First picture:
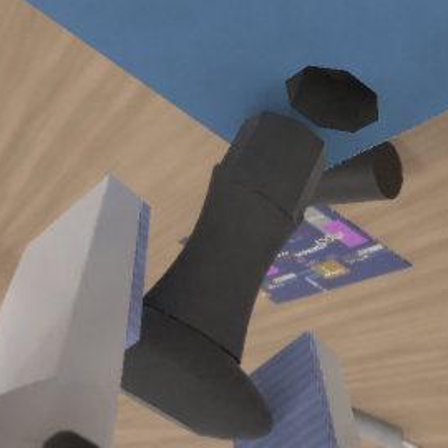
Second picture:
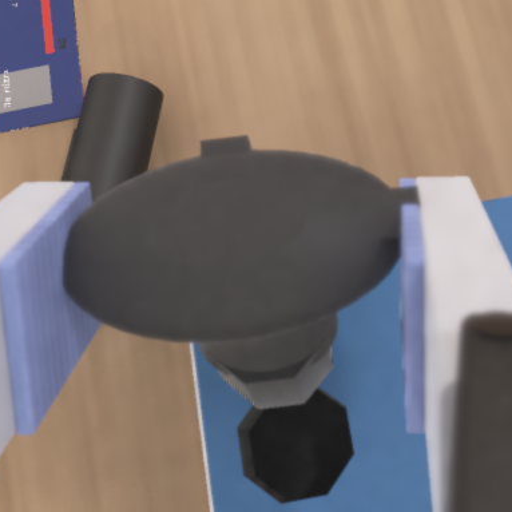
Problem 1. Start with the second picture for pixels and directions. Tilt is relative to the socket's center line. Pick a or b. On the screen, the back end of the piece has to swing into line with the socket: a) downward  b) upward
a
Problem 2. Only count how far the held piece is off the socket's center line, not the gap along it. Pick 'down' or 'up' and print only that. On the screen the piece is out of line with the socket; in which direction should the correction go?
down
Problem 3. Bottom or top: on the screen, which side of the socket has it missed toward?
top
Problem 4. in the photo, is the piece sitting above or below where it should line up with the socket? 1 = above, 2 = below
1
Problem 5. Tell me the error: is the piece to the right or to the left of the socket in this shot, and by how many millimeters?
To the left, 3 millimeters
